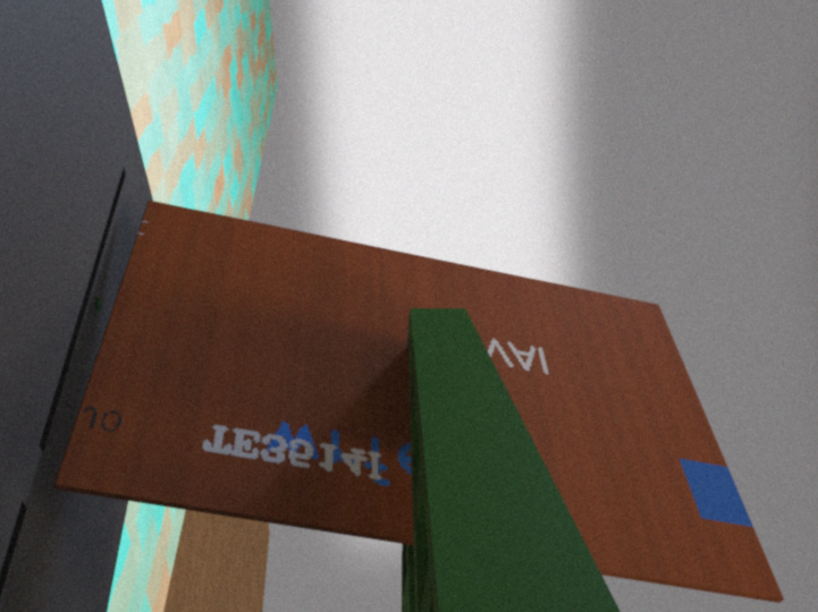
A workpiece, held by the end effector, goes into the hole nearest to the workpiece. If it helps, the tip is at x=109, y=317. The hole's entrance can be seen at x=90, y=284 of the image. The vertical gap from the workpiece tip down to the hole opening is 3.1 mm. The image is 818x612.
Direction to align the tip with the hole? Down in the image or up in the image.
up
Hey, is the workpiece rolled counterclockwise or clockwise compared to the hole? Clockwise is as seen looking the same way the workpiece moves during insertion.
clockwise
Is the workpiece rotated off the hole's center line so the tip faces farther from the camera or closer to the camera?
closer
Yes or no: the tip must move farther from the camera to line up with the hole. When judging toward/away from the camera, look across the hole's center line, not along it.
yes
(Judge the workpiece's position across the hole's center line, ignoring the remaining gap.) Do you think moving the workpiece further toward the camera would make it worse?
Yes
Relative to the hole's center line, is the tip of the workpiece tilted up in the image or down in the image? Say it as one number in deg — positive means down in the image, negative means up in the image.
-14
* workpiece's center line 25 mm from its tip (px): x=296, y=352
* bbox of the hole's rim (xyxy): [40, 169, 125, 447]
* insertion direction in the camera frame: [-1.00, 0.05, 0.04]
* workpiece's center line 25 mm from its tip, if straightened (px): x=300, y=307
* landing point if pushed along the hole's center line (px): x=86, y=319
